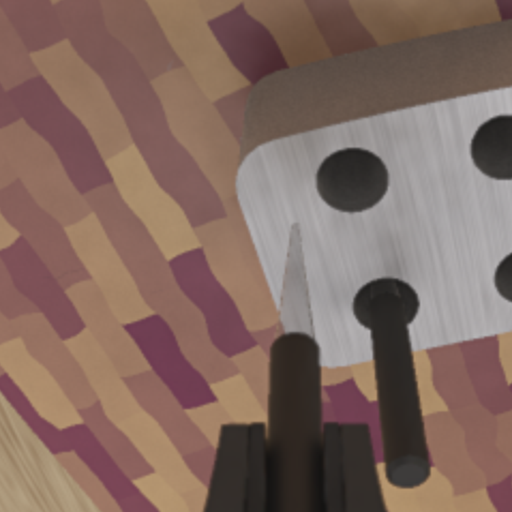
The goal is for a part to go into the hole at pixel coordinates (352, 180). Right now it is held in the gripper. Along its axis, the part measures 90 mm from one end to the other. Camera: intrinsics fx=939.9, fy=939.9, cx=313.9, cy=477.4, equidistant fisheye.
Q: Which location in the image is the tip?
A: (295, 225)

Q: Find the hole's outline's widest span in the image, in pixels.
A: 74

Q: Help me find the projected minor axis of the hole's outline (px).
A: 65

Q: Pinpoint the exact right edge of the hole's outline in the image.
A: (389, 179)

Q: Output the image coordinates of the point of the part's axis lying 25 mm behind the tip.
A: (295, 300)

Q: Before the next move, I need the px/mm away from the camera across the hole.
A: 4.5

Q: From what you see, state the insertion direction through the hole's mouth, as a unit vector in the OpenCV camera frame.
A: [-0.02, -0.70, 0.71]

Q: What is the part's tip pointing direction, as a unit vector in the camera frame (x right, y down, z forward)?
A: [-0.02, -0.72, 0.70]

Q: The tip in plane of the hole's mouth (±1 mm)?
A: no

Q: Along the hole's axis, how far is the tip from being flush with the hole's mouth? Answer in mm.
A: 9 mm

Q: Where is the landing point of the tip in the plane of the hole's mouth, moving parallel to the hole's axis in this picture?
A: (295, 202)

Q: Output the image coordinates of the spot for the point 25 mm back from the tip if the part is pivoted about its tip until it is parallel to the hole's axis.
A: (295, 297)

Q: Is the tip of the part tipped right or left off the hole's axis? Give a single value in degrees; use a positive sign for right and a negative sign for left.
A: 0

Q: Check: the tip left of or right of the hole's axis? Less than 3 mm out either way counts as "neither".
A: left

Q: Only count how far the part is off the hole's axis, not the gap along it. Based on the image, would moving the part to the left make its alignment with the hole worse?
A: Yes

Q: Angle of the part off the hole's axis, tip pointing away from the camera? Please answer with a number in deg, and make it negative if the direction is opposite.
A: -1

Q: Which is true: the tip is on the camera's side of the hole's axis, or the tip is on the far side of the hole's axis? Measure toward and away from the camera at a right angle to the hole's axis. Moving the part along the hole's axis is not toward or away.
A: far side

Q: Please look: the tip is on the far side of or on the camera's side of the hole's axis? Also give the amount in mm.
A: 4 mm to the far side

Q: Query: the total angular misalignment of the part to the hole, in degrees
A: 1
